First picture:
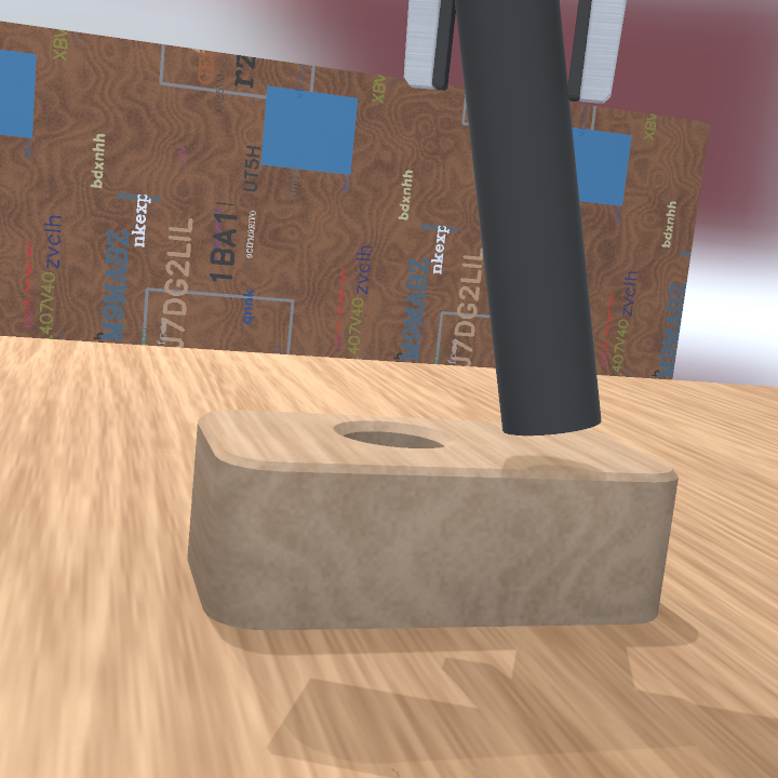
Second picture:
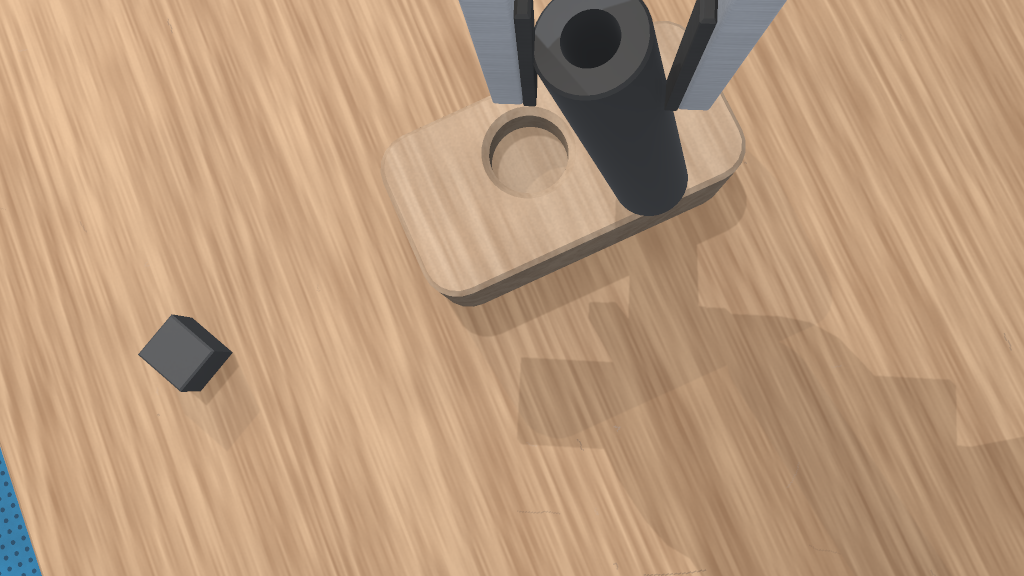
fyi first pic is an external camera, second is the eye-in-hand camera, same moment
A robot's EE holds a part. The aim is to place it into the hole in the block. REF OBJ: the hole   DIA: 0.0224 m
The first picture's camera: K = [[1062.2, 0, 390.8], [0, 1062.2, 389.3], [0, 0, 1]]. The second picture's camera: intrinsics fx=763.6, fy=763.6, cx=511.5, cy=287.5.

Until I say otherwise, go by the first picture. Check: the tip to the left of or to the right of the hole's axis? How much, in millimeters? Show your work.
Tip at [551, 425], hole at [394, 433]
Gap along the axis ≈ 7.9 mm
Pushed straight in, it lands at [546, 464]
Its miss has a component of 154.2 px to the right
Scale that way ≈ 4.85 px/mm
Offset = 154.2 / 4.85 = 31.8 mm
Final answer: 31.8 mm right
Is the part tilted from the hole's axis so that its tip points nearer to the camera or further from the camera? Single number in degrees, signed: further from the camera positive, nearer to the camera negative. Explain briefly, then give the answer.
If it were straight, the part would be seen about 80° from end-on
It's seen about 80° from end-on
Its back end leans 80 - 80 = 0°
Final answer: 0
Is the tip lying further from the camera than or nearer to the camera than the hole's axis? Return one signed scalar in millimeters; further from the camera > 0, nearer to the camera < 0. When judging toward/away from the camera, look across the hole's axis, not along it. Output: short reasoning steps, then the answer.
The first picture: tip at [551, 425], hole at [394, 433]
The second picture: tip at [649, 179], hole at [528, 151]
Let g be the gap along the axis, d the offset away from the first picture's camera, and s the offset to the right in the first picture
s ≈ 31.8 mm
In the first picture it looks 4.9 mm out along the axis: 0.98 g + 0.2 d - 0.01 s = 4.9
In the second picture it looks -11.0 mm out along the axis: 0.29 g + 0.95 d - 0.07 s = -11.0
Solving: g = 7.7 mm, d = -11.6 mm
Final answer: -11.6
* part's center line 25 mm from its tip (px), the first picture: [538, 300]
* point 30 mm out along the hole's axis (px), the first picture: [409, 293]
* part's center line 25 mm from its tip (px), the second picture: [638, 152]
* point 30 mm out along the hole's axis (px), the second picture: [524, 115]
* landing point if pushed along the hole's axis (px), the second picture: [646, 187]
